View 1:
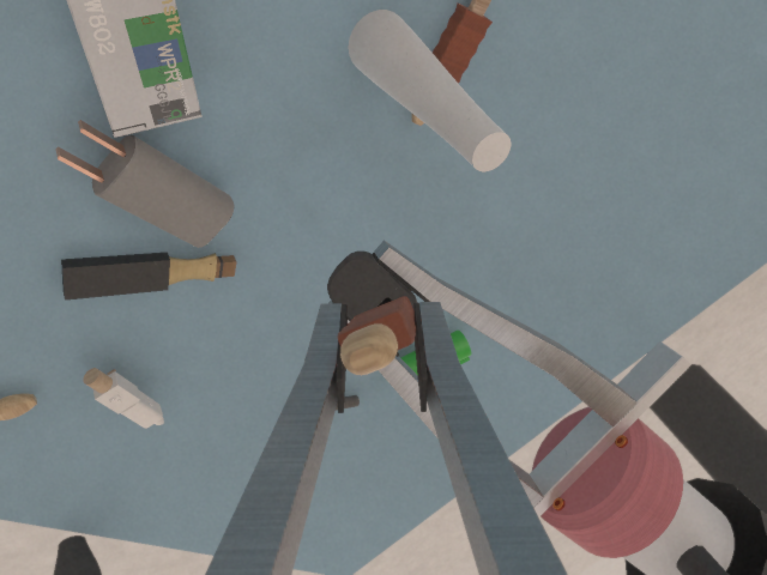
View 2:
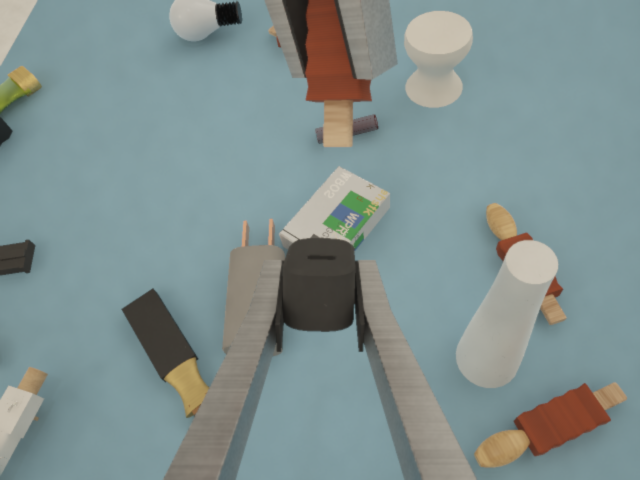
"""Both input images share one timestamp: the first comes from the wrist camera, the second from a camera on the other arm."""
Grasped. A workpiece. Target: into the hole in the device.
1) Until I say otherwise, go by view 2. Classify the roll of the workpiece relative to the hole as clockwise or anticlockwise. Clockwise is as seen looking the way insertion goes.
clockwise
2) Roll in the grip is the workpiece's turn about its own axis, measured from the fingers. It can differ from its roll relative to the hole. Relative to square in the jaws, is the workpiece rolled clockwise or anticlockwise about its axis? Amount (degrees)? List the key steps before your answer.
Across its leading end, its midline runs from [324, 146] to [351, 147]
Square in the fingers, that would run from [327, 146] to [347, 147]
So it's rolled about 22° anticlockwise
Final answer: 22 degrees anticlockwise
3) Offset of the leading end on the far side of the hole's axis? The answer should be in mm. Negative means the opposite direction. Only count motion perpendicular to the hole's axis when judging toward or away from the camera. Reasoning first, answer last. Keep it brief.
Leading end at [337, 147], hole at [321, 257]
Gap along the axis ≈ 29.2 mm
Pushed straight in, it lands at [335, 255]
Its miss has a component of 1.6 px further from the camera
Scale that way ≈ 1.14 px/mm
Offset = 1.6 / 1.14 = 1.4 mm
Final answer: +1.4
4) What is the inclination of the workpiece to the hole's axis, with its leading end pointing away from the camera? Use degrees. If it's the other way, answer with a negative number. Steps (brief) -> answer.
If it were straight, the workpiece would be seen about 84° from end-on
It's seen about 90° from end-on
Its back end leans 90 - 84 = 6° further from the camera, so its leading end points nearer to the camera
Final answer: -6
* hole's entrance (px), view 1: [383, 308]
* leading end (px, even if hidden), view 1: [388, 315]
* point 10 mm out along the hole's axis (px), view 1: [383, 314]
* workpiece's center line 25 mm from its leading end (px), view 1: [380, 328]
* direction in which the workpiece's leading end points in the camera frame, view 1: [0.08, -0.08, 0.99]
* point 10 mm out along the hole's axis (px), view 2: [322, 220]
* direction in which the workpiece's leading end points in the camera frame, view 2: [-0.01, 0.98, 0.18]
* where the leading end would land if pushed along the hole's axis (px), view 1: [388, 297]
